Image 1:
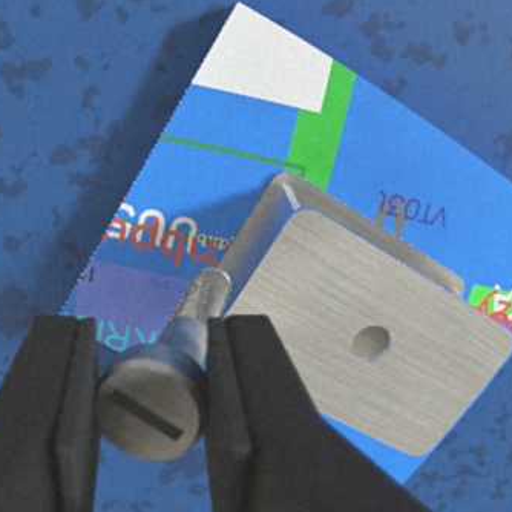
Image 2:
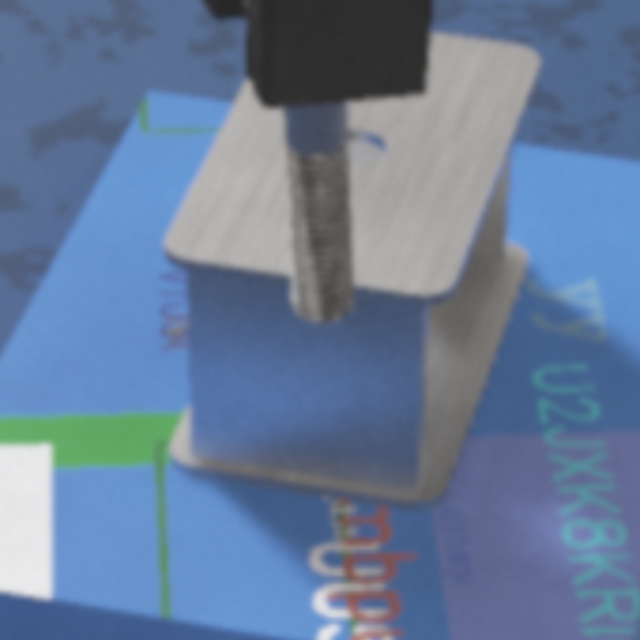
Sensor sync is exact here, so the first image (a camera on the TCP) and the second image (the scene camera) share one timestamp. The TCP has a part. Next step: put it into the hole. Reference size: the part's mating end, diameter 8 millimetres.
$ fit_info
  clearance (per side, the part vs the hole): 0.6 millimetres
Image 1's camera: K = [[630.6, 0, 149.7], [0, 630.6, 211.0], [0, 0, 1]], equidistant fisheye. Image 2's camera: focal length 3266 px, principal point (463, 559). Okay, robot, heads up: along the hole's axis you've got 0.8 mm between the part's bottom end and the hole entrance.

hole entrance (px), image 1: (371, 344)
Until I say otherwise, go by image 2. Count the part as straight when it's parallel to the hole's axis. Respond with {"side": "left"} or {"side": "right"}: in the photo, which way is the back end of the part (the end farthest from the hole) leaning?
{"side": "left"}
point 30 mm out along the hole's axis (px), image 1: (408, 421)
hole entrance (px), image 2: (353, 147)
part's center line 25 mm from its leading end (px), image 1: (190, 329)
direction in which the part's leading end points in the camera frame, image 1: [0.25, -0.19, 0.95]
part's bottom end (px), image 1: (212, 285)
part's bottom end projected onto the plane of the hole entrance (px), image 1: (212, 283)
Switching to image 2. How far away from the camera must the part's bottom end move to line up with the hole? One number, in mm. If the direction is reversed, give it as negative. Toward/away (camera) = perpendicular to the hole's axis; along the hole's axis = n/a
+38
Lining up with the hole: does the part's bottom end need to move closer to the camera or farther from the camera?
farther
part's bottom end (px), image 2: (323, 303)
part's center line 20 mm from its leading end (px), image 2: (318, 188)
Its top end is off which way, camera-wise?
Toward the camera.
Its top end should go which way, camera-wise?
Away from the camera.
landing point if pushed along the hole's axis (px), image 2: (323, 308)
